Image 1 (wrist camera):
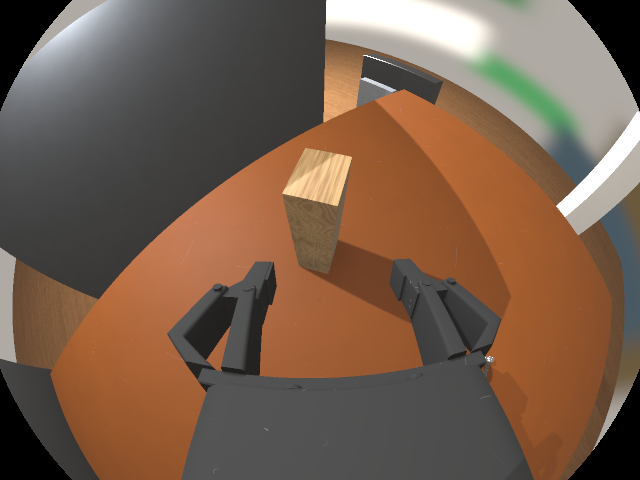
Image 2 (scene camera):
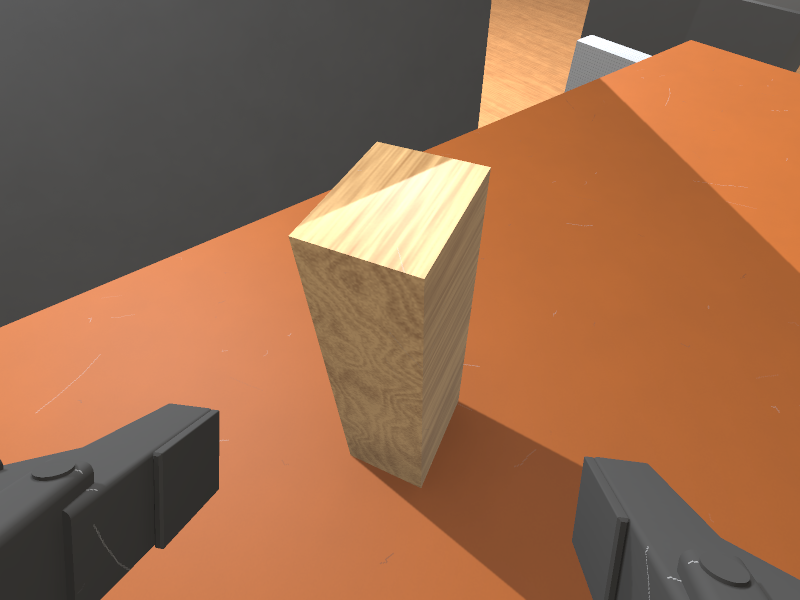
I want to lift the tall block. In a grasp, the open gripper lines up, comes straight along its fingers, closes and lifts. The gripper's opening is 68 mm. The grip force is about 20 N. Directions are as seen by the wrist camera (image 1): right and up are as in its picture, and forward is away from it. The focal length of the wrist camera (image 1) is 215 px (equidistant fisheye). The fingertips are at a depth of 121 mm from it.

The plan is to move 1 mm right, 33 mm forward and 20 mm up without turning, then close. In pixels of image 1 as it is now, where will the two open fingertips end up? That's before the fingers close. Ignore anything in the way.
(285, 239) and (378, 238)

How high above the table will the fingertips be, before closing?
91 mm

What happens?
It slips out as the fingers close.

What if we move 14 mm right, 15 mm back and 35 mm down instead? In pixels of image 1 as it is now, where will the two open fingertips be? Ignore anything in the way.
(297, 342) and (417, 334)

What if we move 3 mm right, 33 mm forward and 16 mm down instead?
(289, 288) and (380, 286)
